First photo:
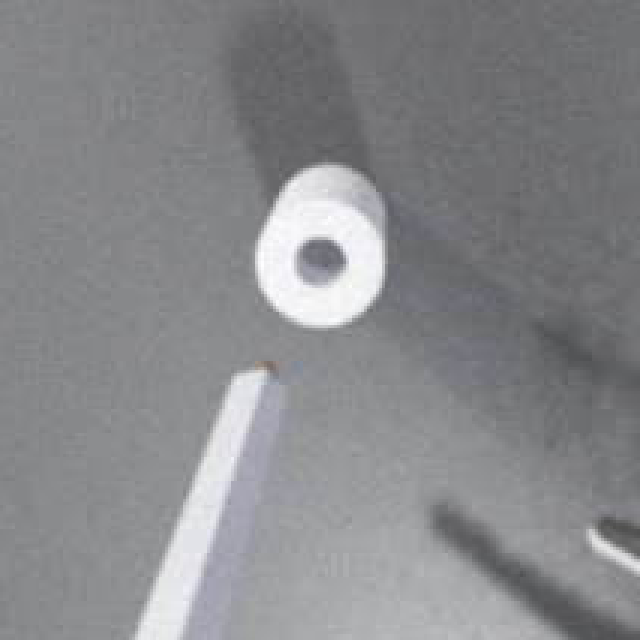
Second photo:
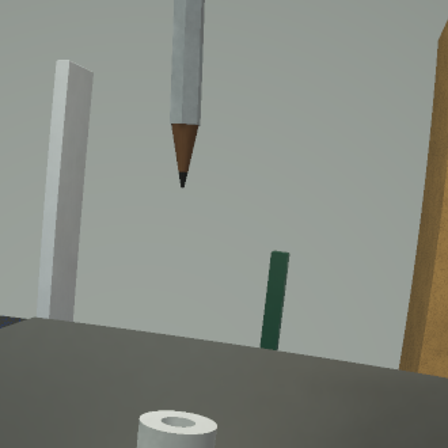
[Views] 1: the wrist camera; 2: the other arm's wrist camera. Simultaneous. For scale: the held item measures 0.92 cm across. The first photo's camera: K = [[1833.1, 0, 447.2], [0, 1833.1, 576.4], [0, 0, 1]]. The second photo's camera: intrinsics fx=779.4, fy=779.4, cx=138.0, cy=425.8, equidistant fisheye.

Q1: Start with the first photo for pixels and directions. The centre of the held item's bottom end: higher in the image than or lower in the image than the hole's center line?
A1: Lower
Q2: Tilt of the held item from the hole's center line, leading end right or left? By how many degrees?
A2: Right, 1 degree
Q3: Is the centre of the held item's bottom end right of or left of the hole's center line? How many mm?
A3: Left, 4.9 mm
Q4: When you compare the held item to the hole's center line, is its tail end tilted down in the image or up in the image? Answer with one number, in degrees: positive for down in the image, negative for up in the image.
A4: 3
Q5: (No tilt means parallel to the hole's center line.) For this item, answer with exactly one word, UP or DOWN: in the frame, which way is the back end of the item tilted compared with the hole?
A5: DOWN
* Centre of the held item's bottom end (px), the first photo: (269, 363)
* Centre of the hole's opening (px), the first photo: (320, 263)
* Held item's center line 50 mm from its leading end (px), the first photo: (234, 470)
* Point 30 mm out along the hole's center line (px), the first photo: (312, 293)
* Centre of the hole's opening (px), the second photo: (178, 421)
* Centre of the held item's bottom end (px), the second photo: (182, 187)
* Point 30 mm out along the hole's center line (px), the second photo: (188, 323)
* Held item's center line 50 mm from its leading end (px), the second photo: (188, 18)
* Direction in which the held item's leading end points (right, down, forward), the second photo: [-0.03, 0.95, 0.30]
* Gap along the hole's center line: 69.0 mm
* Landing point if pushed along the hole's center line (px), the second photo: (159, 418)
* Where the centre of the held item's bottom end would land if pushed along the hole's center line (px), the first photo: (294, 281)
